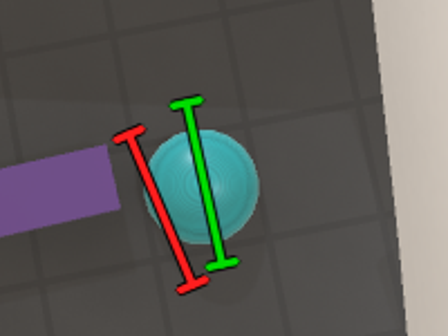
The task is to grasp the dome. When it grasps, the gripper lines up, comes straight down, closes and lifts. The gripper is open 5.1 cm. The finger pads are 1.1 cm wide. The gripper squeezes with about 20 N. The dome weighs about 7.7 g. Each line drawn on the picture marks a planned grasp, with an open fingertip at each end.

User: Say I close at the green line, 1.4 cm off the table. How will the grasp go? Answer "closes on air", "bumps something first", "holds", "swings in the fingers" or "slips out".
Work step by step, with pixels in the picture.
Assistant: Open fingertips: (186, 103) and (222, 264)
Way in: clear.
The fingers overlap it by 0.5 cm from their tips.
They meet a corner or a slope.
That's too steep for friction to hold.
Answer: slips out
